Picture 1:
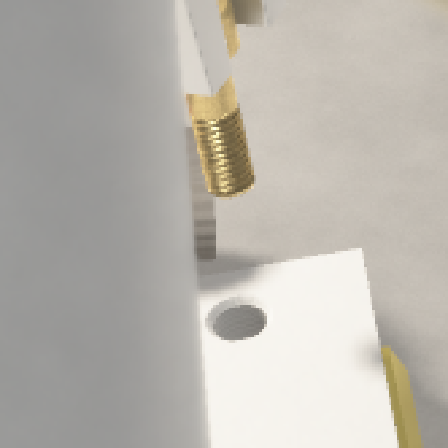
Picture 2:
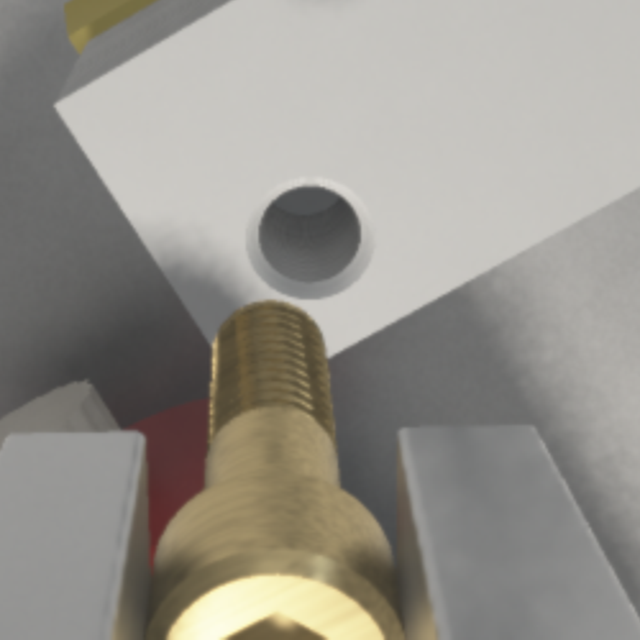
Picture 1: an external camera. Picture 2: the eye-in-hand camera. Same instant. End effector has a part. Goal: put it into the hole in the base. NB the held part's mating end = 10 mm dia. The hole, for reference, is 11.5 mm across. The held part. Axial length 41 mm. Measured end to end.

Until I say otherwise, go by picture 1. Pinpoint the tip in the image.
(231,184)

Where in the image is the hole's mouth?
(239,317)

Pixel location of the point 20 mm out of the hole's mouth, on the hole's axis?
(221,241)

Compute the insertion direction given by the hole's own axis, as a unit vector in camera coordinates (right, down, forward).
[0.21, 0.84, 0.50]

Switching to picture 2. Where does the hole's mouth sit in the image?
(310,239)

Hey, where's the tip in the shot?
(270,349)

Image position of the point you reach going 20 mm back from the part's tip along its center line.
(272,475)

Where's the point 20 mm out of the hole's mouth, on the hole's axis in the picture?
(317,317)

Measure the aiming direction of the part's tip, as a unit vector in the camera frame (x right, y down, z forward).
[-0.01, -0.21, 0.98]

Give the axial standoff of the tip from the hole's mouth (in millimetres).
31.5

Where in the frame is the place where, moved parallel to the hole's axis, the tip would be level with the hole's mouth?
(268,219)

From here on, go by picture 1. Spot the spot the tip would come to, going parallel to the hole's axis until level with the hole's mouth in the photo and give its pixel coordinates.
(258,305)

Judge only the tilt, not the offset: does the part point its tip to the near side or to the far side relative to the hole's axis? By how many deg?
0 degrees

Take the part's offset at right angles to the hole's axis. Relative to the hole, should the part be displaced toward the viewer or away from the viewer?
Toward the viewer

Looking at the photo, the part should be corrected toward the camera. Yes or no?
Yes

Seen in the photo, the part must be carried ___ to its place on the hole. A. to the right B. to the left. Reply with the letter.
B

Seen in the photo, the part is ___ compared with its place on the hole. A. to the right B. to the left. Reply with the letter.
A
